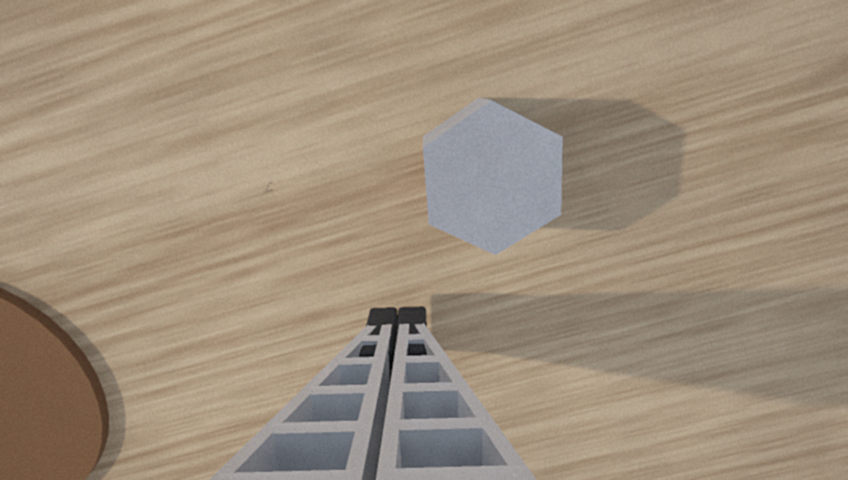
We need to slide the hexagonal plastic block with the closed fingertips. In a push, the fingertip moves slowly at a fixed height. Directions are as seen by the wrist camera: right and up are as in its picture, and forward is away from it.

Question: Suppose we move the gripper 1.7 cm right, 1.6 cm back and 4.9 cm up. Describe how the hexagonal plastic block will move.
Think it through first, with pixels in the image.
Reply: The push goes from (399, 336) to (456, 169).
In the image, it goes mostly up.
The center of mass is at (486, 172).
The push's line passes left of the center of mass.
Pushing up, left of the center of mass, turns it clockwise.
Answer: It slides, and turns clockwise by about 20° (seen from above).

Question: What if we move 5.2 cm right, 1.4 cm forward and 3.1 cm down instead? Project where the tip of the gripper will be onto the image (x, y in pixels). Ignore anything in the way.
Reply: (555, 418)

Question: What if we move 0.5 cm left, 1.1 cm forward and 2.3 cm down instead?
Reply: (385, 399)
